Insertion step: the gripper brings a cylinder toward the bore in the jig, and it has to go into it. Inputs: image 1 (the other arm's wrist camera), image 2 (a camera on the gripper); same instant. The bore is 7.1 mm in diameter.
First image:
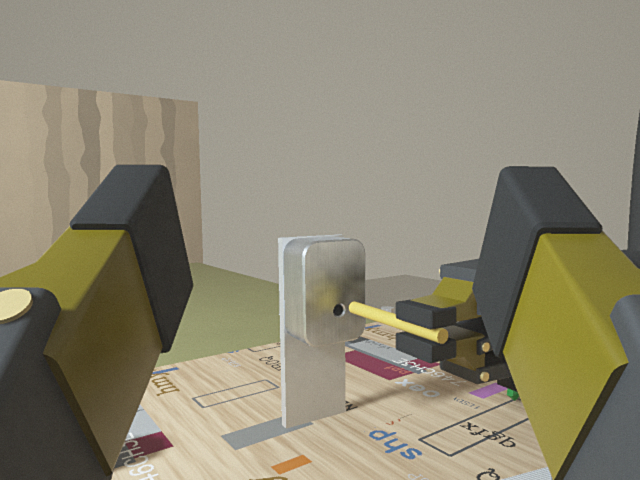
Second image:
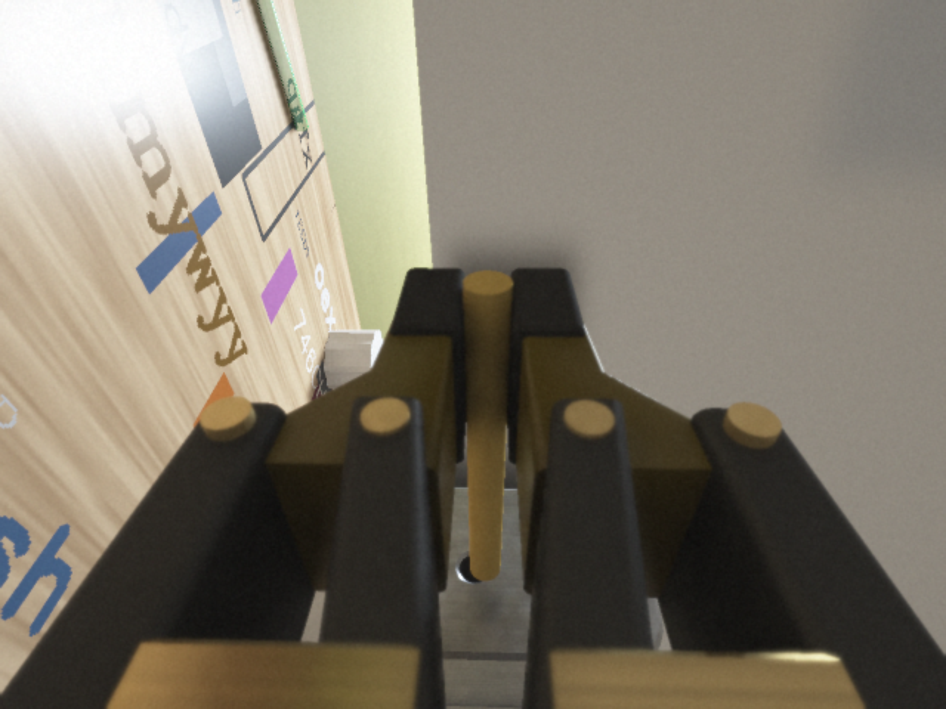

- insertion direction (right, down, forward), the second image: [0.01, 0.81, 0.59]
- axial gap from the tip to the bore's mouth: 8.6 mm
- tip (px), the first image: [353, 307]
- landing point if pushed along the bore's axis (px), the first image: [345, 304]

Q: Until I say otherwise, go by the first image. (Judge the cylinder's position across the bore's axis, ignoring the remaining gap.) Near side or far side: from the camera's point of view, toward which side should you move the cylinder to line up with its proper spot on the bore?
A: Near side

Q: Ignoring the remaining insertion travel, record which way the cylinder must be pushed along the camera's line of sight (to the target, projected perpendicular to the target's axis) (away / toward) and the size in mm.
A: Toward, 3.4 mm
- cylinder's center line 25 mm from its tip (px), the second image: [485, 496]
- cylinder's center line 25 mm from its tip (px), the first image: [379, 315]
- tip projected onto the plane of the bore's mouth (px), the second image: [485, 586]
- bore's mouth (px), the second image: [473, 566]

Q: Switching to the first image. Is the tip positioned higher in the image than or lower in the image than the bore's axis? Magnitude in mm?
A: 4.4 mm higher
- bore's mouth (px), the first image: [339, 310]
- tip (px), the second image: [485, 566]

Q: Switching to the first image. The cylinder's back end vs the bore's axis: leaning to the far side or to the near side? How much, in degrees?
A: 0°
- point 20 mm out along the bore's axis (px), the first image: [358, 317]
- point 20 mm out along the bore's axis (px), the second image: [473, 516]
